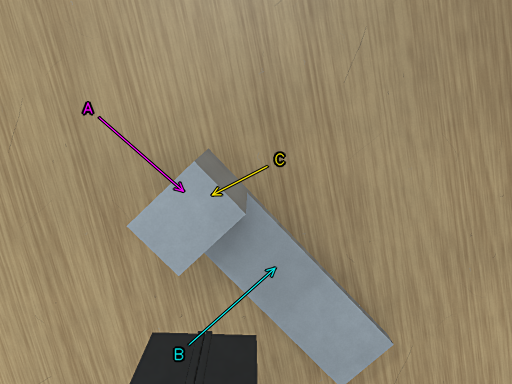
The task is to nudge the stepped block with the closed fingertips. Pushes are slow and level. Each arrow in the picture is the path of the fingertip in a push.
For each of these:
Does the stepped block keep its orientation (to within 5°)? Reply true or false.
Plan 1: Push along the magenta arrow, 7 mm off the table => true
